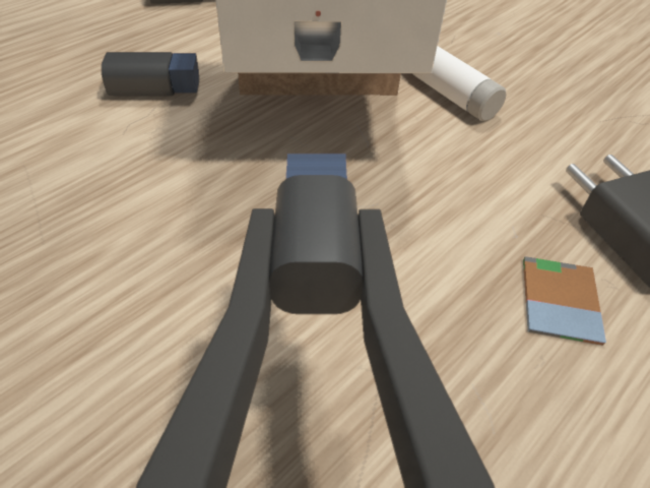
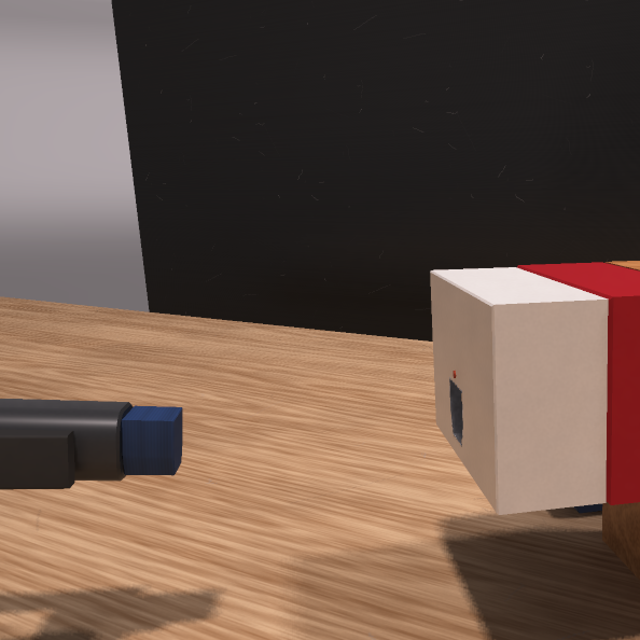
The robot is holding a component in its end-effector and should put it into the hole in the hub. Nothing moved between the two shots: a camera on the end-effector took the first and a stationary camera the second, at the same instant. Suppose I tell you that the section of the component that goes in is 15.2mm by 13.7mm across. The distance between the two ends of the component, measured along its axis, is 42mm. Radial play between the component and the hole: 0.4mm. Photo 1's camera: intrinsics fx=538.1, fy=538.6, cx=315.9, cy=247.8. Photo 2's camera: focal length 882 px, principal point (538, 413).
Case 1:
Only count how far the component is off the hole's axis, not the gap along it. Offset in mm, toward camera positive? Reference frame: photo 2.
-3 mm
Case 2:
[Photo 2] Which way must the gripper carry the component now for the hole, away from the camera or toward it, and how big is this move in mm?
Toward the camera, 3 mm.
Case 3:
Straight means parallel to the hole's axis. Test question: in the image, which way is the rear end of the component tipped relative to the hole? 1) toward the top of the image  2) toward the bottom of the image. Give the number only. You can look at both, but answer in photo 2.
1
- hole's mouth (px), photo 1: (317, 41)
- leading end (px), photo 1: (316, 175)
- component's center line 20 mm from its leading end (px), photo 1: (316, 223)
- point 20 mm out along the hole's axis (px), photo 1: (319, 72)
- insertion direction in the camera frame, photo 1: [-0.04, -0.75, 0.66]
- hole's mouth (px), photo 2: (456, 412)
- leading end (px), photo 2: (178, 441)
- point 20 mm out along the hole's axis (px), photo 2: (378, 418)
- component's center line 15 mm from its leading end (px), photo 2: (110, 440)
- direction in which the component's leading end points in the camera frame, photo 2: [0.97, 0.03, 0.25]
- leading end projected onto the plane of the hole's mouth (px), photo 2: (454, 419)
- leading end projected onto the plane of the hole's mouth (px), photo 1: (309, 48)
